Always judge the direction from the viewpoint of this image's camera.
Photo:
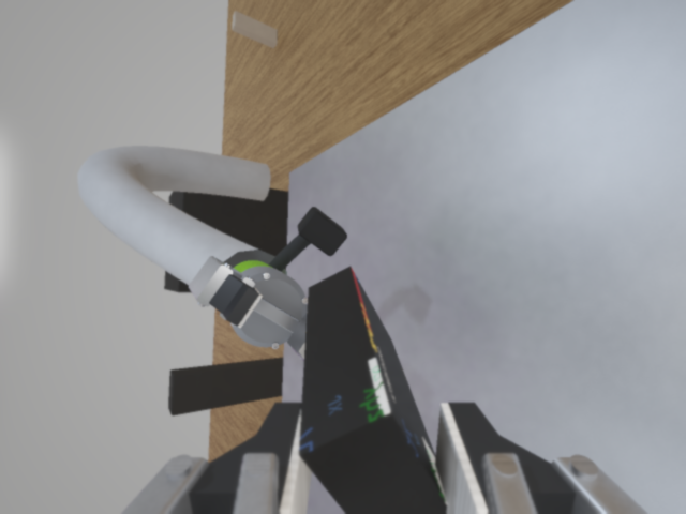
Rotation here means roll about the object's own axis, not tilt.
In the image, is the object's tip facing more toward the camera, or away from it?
away
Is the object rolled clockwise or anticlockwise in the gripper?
anticlockwise
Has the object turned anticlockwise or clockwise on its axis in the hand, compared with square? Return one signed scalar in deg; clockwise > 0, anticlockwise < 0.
-27
